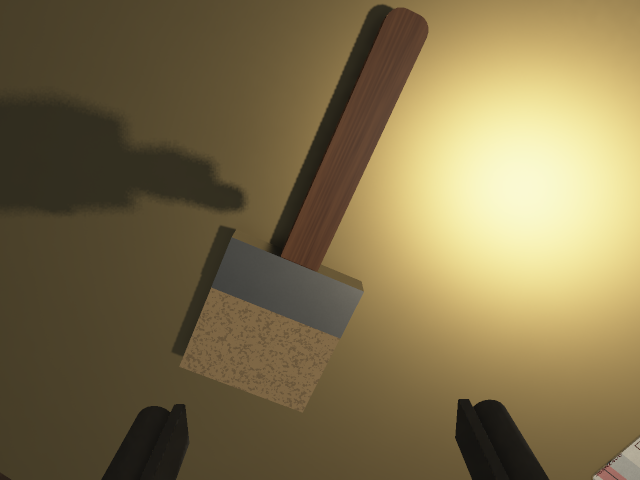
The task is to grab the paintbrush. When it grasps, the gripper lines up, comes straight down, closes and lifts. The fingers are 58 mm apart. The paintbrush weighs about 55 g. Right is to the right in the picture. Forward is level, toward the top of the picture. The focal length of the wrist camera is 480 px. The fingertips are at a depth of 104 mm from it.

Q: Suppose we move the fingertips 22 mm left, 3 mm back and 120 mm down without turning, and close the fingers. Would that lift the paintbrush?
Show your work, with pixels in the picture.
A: Open fingertips: (206, 258) and (333, 256)
Their height above the table: 8 mm
Way in: clear.
The fingers overlap it by 5 mm from their tips.
Width at the pads: 49 mm
Once gripped, the pads press on it about 25° from head-on.
Weight: about 55 g
Center of mass: (296, 266), 9 mm horizontally from the middle of where it's gripped
The pads can hold that.
Answer: Yes
